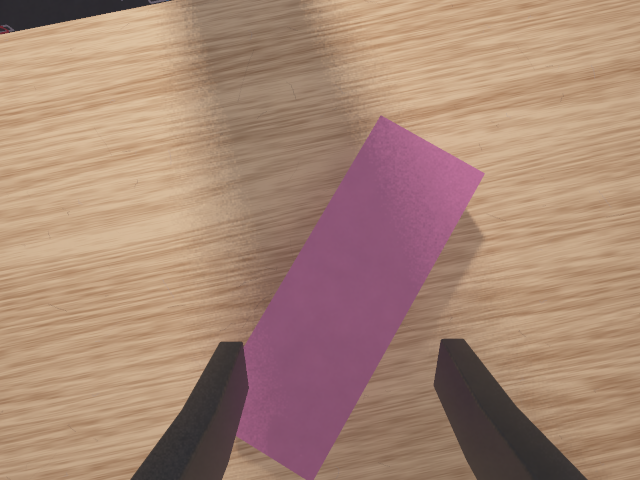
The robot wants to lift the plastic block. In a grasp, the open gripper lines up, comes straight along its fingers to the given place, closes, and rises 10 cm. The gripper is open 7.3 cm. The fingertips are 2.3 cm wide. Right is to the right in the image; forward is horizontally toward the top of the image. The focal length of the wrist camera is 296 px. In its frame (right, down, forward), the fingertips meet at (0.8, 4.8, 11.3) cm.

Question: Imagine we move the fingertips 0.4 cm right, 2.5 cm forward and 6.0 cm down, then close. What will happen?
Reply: A finger hits the plastic block on the way in.

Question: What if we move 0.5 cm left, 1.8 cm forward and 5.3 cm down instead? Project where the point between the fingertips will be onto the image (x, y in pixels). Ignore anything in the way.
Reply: (325, 299)

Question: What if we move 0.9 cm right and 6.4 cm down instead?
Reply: (348, 327)

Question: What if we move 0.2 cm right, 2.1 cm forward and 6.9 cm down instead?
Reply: (337, 291)

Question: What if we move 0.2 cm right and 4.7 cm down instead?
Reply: (340, 334)

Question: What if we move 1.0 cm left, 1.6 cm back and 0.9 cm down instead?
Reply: (315, 397)

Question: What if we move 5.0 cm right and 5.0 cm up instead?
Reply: (593, 449)

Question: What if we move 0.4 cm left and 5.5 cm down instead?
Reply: (328, 330)

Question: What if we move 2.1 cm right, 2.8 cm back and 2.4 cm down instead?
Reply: (384, 408)
